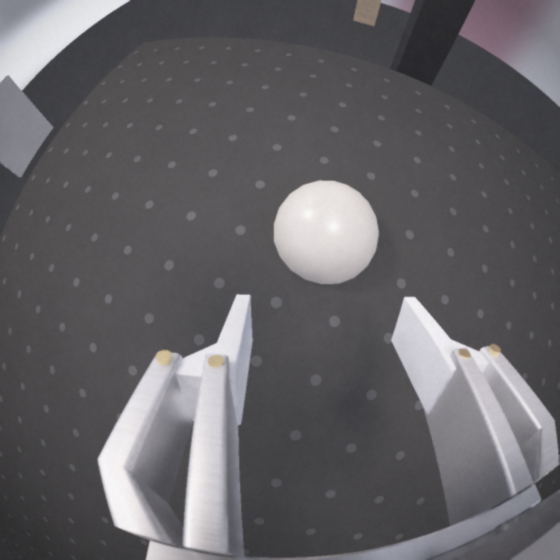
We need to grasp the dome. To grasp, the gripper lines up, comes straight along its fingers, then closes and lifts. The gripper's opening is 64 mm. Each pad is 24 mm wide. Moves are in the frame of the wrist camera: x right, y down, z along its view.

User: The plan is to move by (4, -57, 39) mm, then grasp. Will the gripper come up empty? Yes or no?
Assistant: Yes

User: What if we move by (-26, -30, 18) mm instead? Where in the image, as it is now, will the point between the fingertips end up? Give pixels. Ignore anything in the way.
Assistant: (268, 253)

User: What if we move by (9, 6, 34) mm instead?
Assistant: (333, 322)
